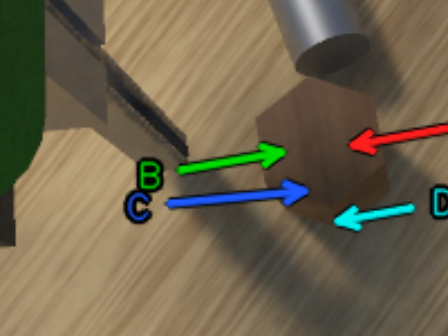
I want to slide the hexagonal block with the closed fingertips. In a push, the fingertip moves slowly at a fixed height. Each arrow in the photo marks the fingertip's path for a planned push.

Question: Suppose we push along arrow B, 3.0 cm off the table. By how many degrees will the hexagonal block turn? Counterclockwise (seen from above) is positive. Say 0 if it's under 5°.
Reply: 0
